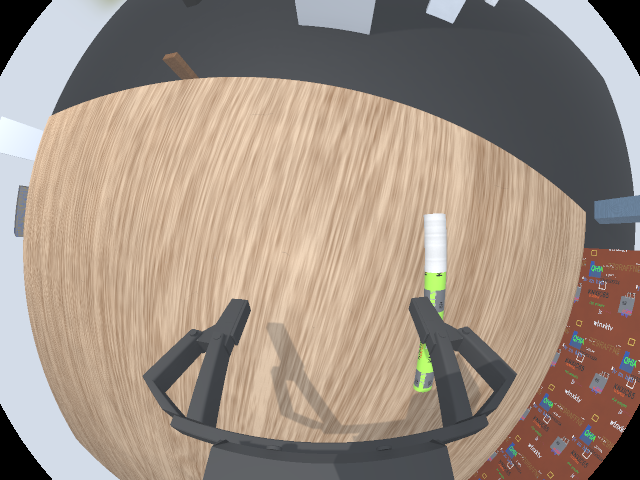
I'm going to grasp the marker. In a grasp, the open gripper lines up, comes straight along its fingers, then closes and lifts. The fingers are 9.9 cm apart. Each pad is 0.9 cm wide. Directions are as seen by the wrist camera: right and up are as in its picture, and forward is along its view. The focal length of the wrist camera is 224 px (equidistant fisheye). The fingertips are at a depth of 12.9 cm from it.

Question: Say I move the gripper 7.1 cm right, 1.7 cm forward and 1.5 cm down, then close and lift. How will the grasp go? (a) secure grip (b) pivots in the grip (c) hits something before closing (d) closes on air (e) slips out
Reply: a

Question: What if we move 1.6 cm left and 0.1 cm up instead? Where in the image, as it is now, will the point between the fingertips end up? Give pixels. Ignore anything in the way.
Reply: (303, 305)
